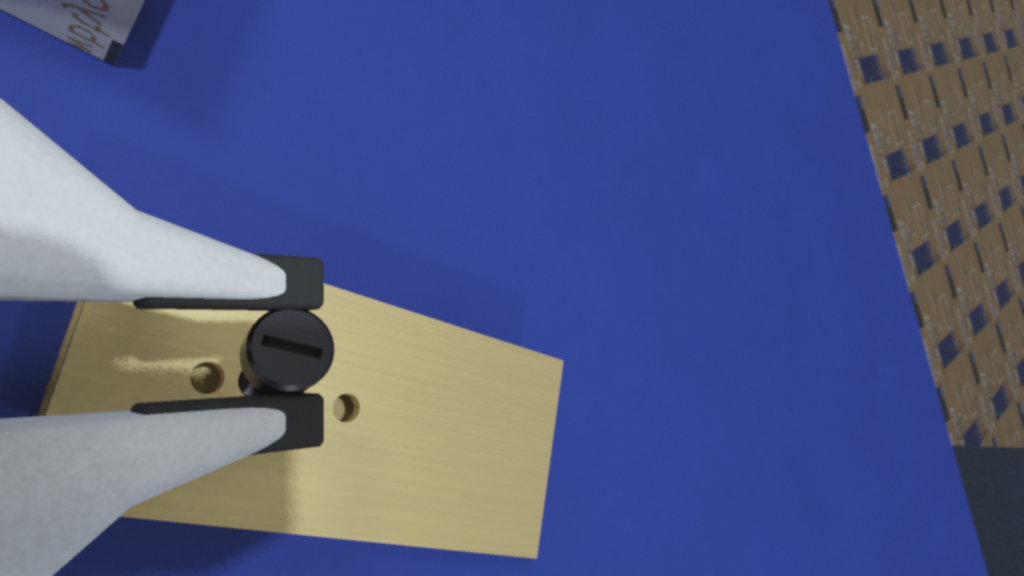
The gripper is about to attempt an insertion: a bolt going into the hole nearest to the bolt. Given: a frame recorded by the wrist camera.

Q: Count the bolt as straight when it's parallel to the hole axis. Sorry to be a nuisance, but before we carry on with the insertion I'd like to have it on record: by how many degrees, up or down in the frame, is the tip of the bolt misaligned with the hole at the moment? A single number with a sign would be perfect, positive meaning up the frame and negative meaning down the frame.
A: -8.2°
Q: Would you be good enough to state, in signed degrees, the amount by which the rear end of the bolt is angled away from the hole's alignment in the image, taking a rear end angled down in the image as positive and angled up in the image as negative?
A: -8.2°
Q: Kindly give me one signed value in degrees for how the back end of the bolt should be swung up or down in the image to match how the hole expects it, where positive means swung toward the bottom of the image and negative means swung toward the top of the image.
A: +8.2°
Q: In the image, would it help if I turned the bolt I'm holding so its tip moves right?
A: No
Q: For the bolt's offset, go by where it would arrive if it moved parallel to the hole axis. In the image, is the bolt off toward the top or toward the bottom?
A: Bottom
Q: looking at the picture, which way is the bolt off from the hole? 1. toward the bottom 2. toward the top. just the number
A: 1
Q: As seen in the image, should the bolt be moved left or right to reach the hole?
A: Right
